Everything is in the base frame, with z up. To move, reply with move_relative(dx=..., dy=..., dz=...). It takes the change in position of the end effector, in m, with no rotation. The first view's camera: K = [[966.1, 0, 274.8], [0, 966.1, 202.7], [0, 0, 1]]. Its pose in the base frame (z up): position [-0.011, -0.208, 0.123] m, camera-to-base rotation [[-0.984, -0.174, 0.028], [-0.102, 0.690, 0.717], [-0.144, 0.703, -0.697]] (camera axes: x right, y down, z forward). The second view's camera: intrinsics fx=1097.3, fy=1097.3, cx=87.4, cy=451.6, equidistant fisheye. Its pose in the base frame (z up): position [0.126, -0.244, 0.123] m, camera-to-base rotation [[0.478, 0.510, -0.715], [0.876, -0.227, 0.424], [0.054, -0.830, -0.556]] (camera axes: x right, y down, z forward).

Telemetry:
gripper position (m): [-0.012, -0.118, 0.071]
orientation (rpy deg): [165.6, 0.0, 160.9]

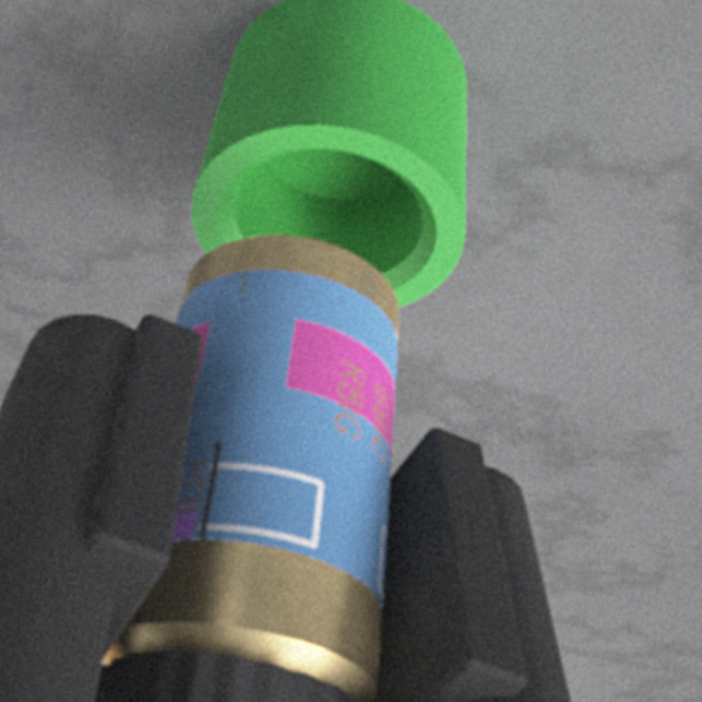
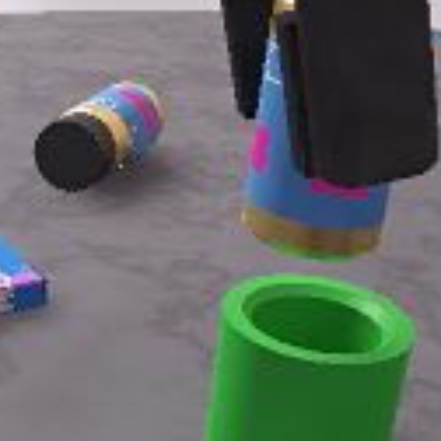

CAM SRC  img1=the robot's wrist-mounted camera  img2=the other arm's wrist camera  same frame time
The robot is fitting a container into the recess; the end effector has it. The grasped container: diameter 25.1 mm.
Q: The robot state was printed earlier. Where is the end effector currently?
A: [-0.012, -0.118, 0.071]

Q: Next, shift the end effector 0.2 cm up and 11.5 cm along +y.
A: move_relative(dx=0.000, dy=0.115, dz=0.002)
